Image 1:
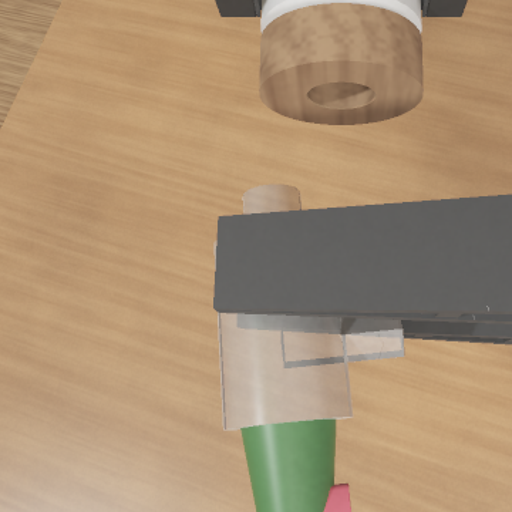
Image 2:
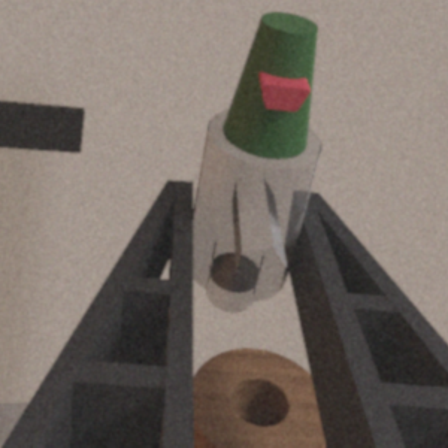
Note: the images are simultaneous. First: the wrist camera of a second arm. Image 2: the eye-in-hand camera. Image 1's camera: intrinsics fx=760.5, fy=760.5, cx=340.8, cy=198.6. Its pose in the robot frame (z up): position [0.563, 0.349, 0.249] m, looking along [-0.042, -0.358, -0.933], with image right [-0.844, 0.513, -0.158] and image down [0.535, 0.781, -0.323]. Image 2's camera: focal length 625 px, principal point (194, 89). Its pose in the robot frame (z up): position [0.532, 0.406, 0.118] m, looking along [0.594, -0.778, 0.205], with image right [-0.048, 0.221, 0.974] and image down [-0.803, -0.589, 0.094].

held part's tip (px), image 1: (271, 193)
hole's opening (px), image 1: (341, 96)
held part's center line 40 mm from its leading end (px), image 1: (293, 490)
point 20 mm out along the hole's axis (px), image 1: (341, 236)
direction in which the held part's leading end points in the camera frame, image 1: [-0.10, -0.95, 0.30]
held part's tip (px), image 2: (229, 294)
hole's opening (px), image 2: (259, 401)
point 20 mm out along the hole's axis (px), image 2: (277, 301)
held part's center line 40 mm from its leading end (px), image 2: (275, 85)
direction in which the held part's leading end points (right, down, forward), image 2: [-0.14, 0.88, 0.45]
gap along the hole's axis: 12 mm
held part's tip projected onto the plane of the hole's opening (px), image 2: (221, 352)
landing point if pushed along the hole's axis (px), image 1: (273, 111)
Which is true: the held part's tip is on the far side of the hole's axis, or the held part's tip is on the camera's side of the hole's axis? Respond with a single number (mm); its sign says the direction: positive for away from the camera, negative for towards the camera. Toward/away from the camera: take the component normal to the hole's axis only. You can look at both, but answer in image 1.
6
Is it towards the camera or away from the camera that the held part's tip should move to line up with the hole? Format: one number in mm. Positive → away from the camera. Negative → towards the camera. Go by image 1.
-6
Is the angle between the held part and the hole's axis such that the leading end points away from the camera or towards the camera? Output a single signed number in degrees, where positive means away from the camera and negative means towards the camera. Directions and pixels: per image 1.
2.8
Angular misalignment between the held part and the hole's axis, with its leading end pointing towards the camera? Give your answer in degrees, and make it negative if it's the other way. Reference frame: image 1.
-2.8
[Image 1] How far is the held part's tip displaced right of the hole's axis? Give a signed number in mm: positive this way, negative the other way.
-10
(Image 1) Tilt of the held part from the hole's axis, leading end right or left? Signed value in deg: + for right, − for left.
-5.5
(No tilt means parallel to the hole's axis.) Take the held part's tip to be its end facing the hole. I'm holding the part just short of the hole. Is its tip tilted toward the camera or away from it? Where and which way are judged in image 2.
Away from the camera.
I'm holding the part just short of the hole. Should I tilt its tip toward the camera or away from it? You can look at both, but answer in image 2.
Toward the camera.
